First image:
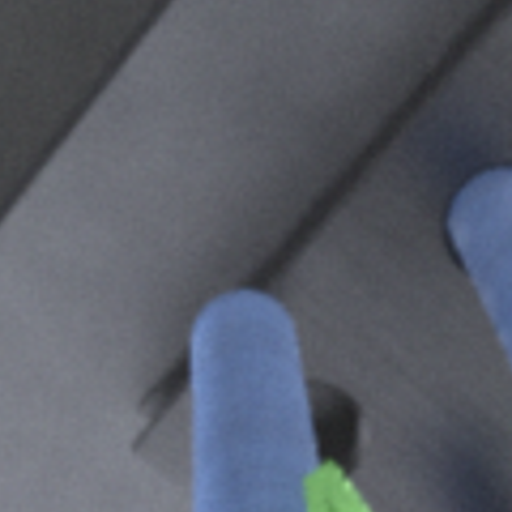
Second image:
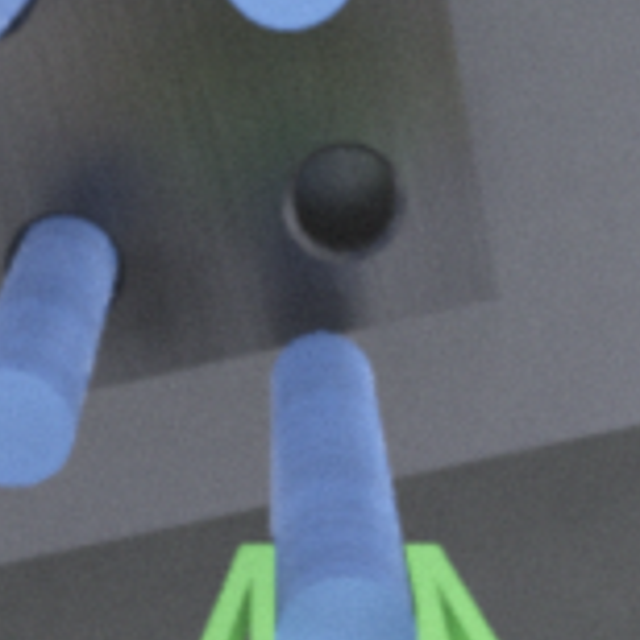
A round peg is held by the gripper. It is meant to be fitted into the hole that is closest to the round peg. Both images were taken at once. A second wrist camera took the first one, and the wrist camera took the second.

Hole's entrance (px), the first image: [310, 435]
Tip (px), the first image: [243, 340]
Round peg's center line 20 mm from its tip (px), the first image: [249, 404]
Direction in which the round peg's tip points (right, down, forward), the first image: [-0.01, -0.45, 0.89]
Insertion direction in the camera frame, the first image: [0.01, -0.44, 0.90]
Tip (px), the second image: [321, 380]
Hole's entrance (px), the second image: [345, 203]
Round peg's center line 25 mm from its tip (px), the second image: [328, 460]
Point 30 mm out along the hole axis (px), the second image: [360, 279]
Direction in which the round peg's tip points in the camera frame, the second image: [-0.01, -0.45, 0.89]
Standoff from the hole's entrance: 11.3 mm
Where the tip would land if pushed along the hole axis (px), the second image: [317, 348]
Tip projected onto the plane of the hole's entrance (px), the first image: [242, 310]
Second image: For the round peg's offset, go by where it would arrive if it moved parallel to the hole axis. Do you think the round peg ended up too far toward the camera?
No
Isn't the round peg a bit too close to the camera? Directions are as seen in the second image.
No
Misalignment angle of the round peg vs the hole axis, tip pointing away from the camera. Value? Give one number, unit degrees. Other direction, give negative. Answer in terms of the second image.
1
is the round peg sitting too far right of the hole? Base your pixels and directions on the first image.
no
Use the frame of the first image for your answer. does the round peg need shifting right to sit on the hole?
yes
